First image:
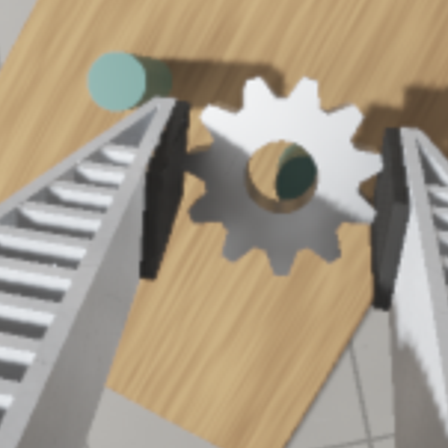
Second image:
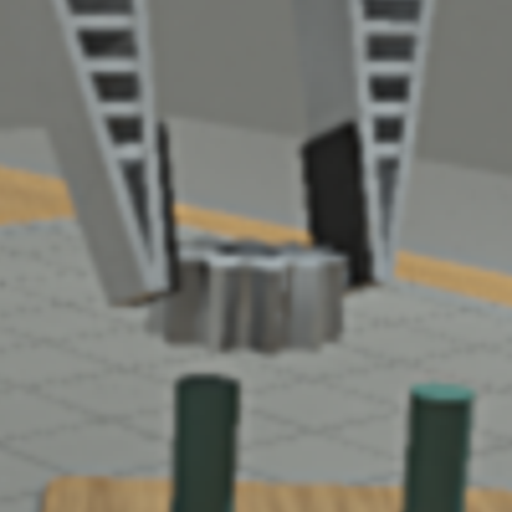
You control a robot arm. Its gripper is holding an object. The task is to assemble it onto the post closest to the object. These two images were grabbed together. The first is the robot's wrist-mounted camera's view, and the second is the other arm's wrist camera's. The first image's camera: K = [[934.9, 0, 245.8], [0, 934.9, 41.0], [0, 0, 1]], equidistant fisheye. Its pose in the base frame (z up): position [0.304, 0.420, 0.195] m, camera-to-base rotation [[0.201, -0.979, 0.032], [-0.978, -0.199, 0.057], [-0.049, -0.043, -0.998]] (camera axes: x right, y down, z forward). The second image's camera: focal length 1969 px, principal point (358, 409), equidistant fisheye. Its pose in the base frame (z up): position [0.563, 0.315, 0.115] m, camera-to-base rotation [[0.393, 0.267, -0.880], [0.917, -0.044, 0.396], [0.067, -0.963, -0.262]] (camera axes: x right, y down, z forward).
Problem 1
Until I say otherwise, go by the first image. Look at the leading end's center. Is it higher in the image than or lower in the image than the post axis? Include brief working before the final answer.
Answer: Leading end at (283, 166), post at (305, 185)
Gap along the axis ≈ 8.1 mm
Pushed straight on, it lands at (284, 162)
Its miss has a component of 22.9 px up in the image
Scale that way ≈ 5.9 px/mm
Offset = 22.9 / 5.9 = 3.9 mm
So: Higher
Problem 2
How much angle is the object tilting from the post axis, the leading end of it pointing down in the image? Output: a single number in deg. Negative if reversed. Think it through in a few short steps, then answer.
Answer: Leading end at (283, 166)
10 mm back along its center line: (281, 174)
If it were straight, that would be at (282, 172)
The difference has a component of 1.9 px down in the image
At about 6.67 px/mm, that's 1.9 / 6.67 = 0.3 mm
Its back end leans asin(0.3 / 10) = 2° that way, so its leading end points up in the image
So: -2
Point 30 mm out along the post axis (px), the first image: (308, 209)
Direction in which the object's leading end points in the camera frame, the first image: [0.06, 0.02, 1.00]
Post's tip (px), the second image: (208, 382)
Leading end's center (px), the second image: (244, 334)
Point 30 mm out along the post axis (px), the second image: (218, 189)
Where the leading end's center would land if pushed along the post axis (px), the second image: (241, 386)
